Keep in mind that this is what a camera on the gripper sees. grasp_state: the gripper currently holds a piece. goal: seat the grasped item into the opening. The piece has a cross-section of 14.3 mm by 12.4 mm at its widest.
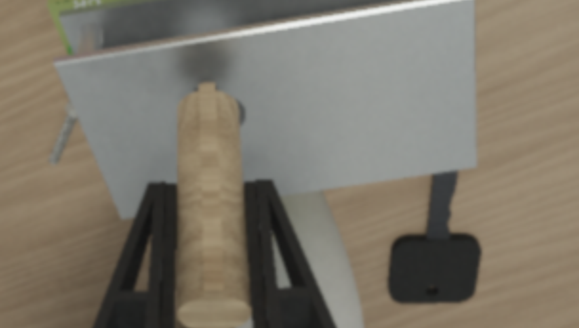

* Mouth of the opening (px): (212, 116)
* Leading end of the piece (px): (207, 109)
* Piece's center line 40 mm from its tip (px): (213, 295)
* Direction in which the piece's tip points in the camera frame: [-0.03, -0.70, 0.72]
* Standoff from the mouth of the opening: 0.63 cm
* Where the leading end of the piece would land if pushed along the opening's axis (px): (206, 86)
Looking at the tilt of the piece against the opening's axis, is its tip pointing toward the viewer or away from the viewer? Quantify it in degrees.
Toward, 3°
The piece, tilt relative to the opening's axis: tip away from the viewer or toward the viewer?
Toward
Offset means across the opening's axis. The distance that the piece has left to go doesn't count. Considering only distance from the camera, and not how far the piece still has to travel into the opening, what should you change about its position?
Move it farther from the camera
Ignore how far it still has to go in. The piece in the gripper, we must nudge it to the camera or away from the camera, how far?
Away from the camera, 9.1 mm.
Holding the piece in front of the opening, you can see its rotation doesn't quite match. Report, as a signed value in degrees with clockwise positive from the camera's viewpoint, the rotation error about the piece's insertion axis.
+10 degrees
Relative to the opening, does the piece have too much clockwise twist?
Yes.
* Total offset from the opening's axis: 0.91 cm
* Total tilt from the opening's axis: 3°
